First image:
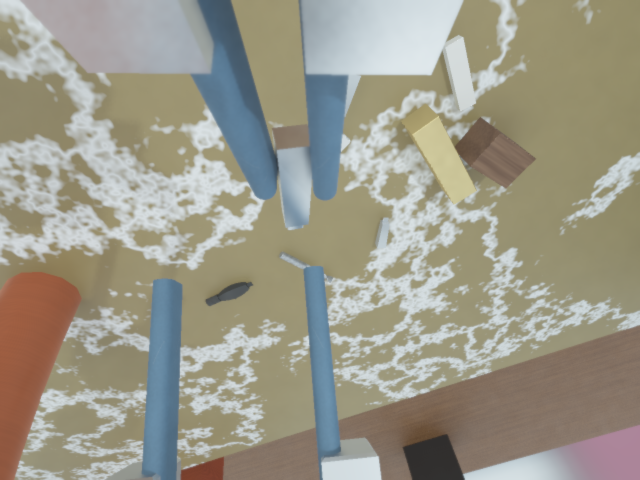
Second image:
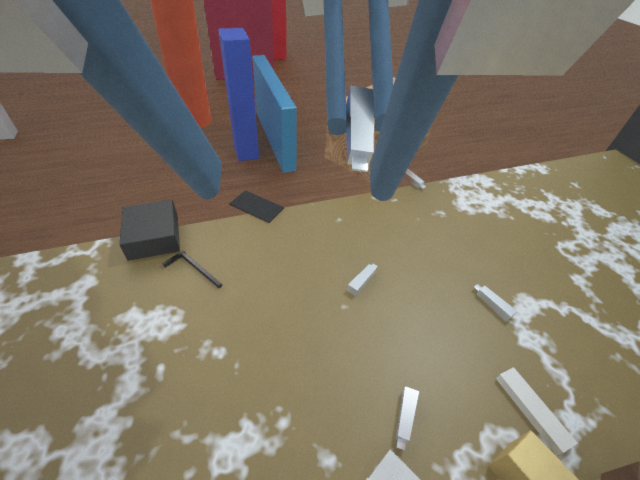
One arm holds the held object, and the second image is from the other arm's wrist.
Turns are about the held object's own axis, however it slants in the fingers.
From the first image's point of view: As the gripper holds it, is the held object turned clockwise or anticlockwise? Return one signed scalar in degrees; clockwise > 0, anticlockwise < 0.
-14
